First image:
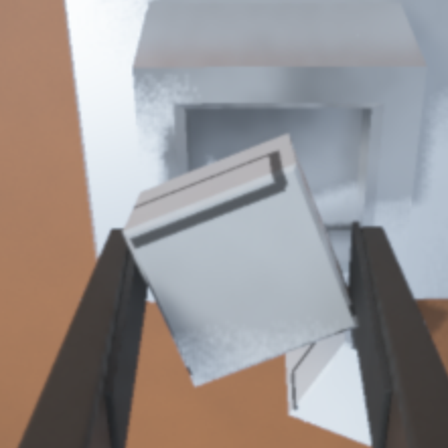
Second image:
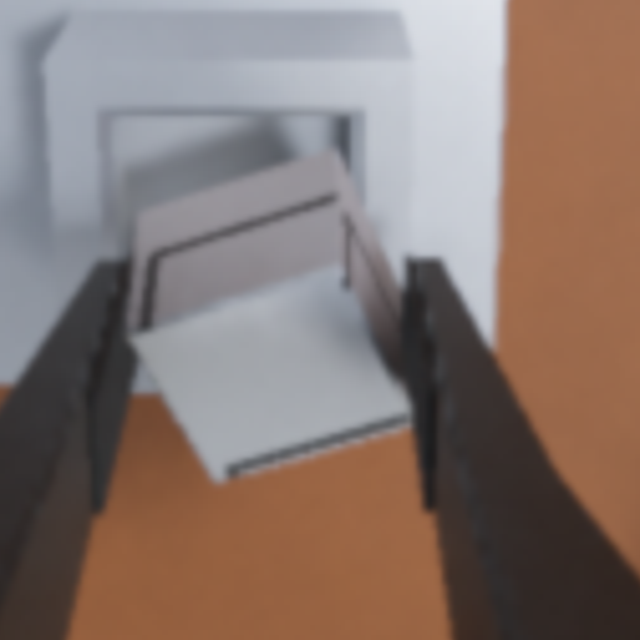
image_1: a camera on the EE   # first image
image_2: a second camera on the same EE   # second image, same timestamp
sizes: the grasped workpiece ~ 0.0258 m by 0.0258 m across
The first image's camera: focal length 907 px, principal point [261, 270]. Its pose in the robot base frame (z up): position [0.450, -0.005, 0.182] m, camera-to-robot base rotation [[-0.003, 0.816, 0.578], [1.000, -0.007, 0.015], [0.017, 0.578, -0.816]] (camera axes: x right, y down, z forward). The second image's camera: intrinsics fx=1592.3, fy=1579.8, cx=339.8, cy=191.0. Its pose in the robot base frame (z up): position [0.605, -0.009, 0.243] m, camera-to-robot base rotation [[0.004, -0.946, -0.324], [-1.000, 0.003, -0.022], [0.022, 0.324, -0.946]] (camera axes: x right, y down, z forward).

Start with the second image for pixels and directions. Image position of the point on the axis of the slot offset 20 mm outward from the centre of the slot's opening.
[226, 290]
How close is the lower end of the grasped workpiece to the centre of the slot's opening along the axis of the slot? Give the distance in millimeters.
11 mm
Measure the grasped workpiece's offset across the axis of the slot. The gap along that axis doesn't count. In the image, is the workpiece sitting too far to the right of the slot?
Yes
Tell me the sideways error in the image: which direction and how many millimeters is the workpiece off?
Right, 6 mm
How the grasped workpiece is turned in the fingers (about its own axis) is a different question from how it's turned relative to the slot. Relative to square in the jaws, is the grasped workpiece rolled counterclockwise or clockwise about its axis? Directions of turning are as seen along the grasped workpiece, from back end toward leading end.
Counterclockwise
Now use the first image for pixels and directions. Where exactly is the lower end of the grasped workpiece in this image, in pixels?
[243, 232]
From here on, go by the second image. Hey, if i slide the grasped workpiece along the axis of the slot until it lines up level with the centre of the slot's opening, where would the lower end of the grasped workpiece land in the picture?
[278, 225]
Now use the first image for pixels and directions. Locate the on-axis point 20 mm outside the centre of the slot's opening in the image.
[281, 258]
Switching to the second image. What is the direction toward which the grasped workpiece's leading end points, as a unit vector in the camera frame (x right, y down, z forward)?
[-0.02, -0.58, 0.82]
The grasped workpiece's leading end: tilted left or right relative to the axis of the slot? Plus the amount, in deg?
Left, 1°
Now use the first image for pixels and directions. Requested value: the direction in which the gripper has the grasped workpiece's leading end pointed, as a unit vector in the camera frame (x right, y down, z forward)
[-0.02, -0.32, 0.95]
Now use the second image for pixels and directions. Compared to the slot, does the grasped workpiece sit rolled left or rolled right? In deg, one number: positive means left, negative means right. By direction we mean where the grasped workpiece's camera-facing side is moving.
+22
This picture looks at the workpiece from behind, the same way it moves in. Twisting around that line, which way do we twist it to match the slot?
Clockwise.
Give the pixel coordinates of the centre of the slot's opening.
[233, 233]
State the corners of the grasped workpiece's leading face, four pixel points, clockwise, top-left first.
[147, 211], [332, 150], [401, 296], [226, 350]
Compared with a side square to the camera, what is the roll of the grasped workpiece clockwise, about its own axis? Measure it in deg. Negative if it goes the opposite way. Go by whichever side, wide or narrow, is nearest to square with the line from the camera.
-23
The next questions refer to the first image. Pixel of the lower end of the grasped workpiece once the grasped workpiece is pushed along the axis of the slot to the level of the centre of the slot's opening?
[243, 199]
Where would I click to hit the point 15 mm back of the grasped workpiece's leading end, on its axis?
[243, 261]
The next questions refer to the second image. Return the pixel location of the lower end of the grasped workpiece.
[277, 254]
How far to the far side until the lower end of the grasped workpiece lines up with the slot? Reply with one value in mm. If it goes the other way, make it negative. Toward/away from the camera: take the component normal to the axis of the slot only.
+2
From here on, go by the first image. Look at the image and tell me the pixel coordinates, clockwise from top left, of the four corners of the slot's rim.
[184, 113], [373, 112], [360, 266], [192, 267]
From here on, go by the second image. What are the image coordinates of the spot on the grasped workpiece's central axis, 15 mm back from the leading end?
[275, 331]
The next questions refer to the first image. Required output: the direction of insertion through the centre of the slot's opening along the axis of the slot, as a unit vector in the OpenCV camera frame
[-0.02, -0.58, 0.82]
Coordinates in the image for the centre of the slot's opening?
[277, 194]
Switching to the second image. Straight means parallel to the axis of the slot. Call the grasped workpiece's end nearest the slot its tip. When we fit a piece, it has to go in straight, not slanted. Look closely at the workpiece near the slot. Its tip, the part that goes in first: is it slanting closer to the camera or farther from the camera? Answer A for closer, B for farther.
A
